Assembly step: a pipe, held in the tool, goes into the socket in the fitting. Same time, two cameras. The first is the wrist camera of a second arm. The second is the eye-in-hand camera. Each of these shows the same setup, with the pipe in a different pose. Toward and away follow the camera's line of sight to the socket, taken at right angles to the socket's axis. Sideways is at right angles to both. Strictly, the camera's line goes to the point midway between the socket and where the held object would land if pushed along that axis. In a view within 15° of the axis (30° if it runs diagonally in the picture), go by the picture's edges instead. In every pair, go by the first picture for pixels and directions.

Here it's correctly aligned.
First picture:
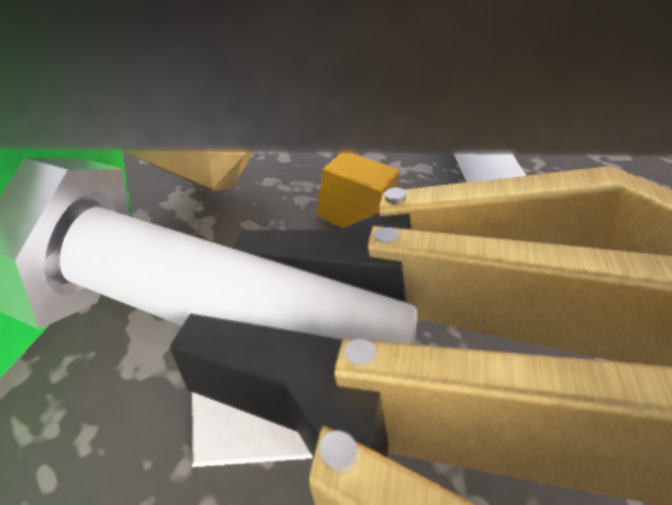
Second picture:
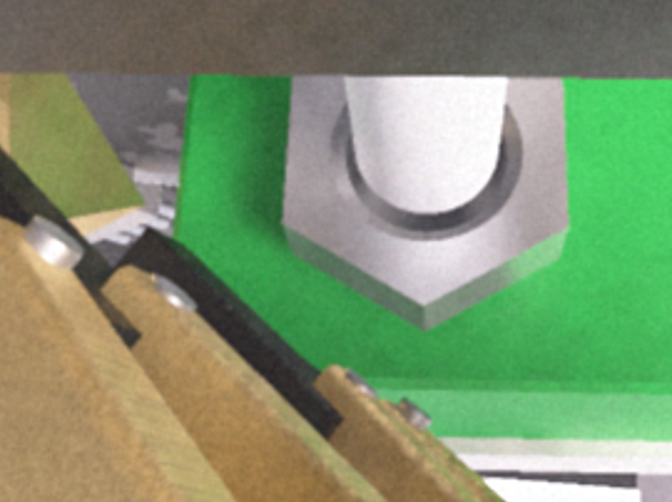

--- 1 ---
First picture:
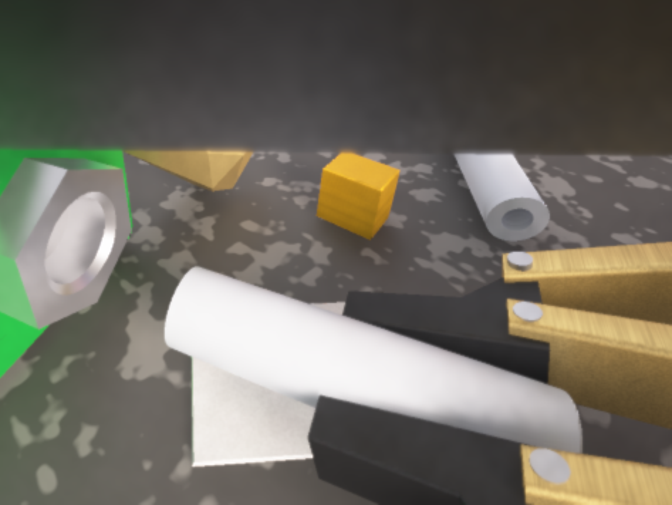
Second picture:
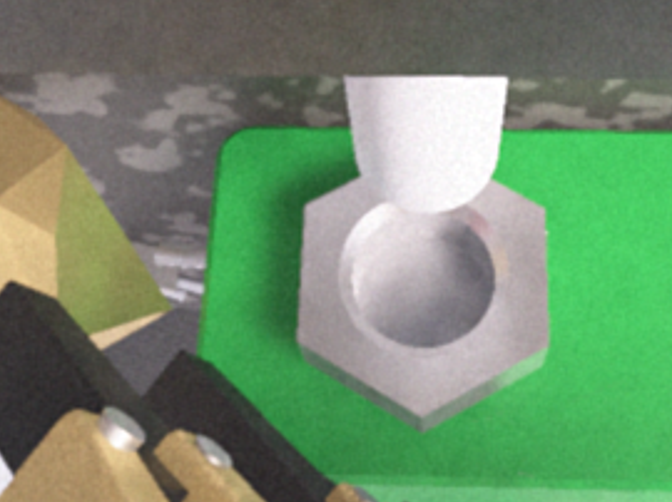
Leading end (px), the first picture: [185, 306]

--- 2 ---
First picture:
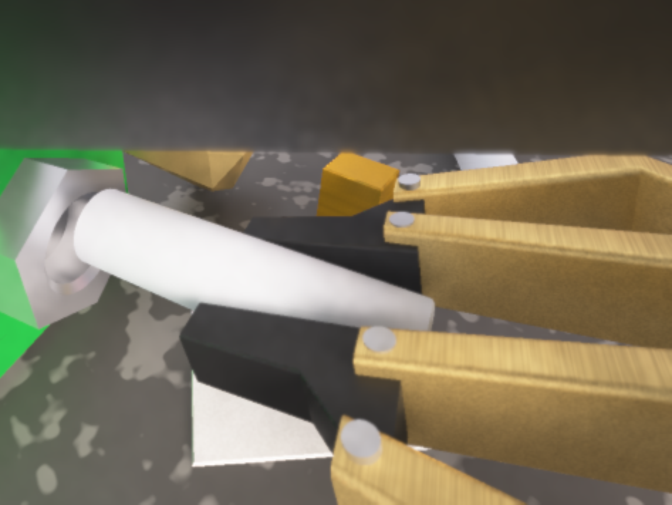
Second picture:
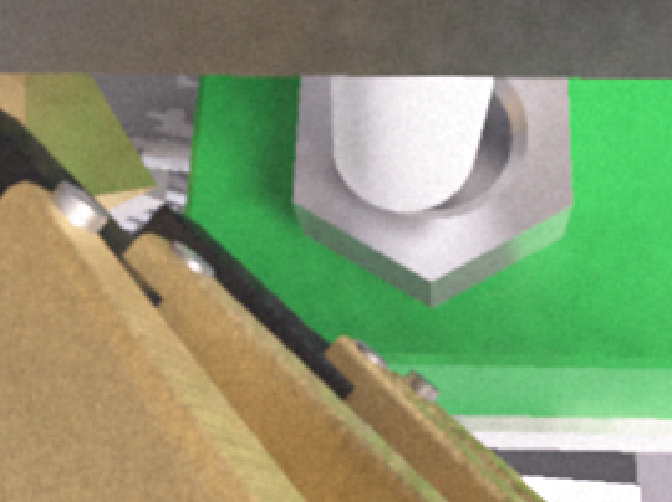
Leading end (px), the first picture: [102, 225]

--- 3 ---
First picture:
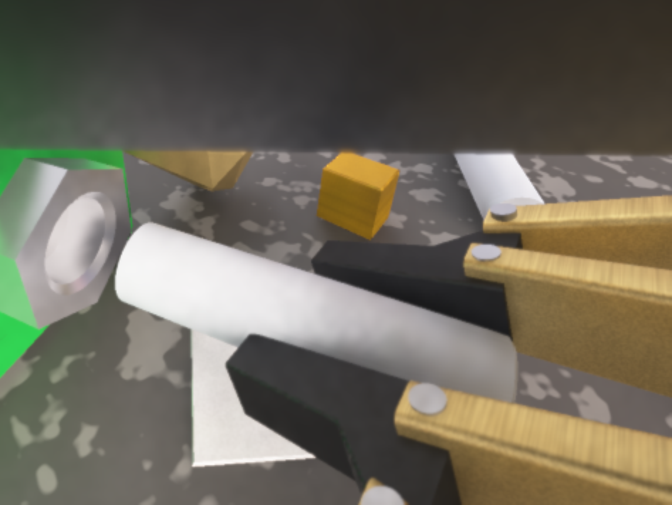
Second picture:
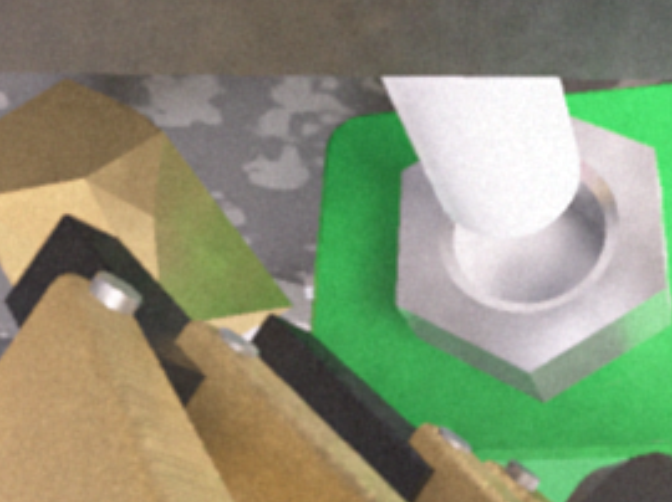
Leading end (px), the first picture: [140, 261]
